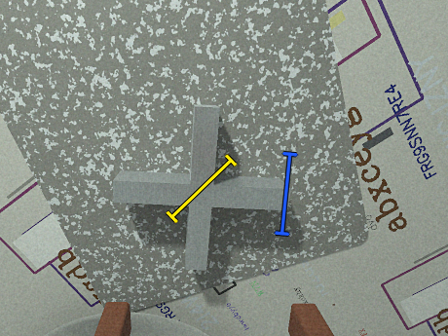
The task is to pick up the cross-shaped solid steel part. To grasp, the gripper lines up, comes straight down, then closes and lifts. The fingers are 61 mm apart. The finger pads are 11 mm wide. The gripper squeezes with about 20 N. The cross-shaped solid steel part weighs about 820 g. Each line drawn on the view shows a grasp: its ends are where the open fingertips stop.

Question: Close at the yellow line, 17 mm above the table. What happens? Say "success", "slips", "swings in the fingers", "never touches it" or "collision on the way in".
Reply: success
